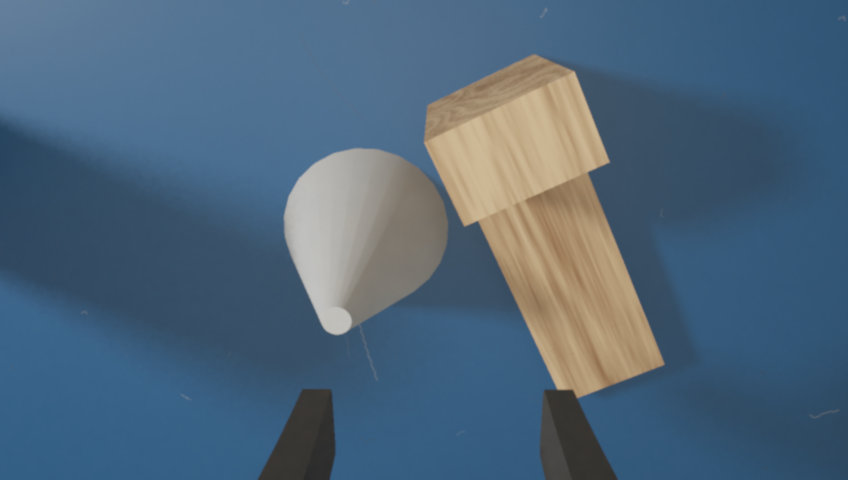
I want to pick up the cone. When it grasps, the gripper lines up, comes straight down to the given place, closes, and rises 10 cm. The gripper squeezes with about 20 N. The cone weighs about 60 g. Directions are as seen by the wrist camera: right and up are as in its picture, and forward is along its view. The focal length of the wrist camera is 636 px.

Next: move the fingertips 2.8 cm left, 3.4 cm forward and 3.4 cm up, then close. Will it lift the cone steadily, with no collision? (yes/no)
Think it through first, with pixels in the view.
Open fingertips: (251, 260) and (417, 260)
Their height above the table: 4.6 cm
Way in: clear.
The fingers overlap it by 2.4 cm from their tips.
Width at the pads: 2.3 cm
Once gripped, the pads press on it about 20° from head-on.
Weight: about 60 g
Center of mass: (359, 249), 0.4 cm horizontally from the middle of where it's gripped
The pads can hold that.
Answer: yes
